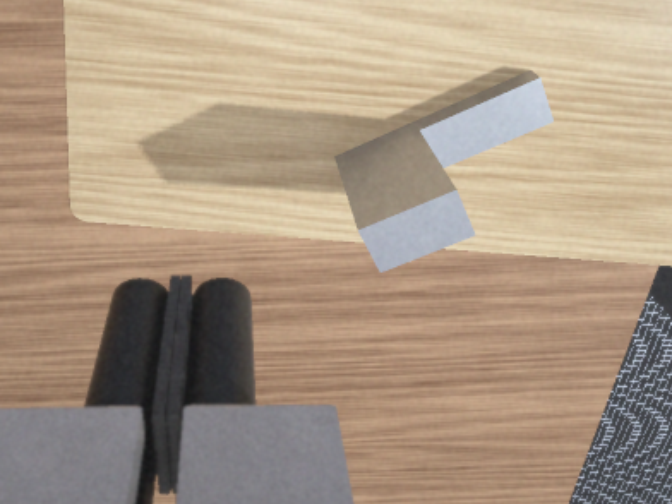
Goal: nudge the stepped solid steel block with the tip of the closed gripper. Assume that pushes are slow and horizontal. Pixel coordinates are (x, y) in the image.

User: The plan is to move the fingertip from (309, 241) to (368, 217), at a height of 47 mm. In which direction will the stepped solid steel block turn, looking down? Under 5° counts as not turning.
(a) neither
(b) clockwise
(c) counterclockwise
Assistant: a
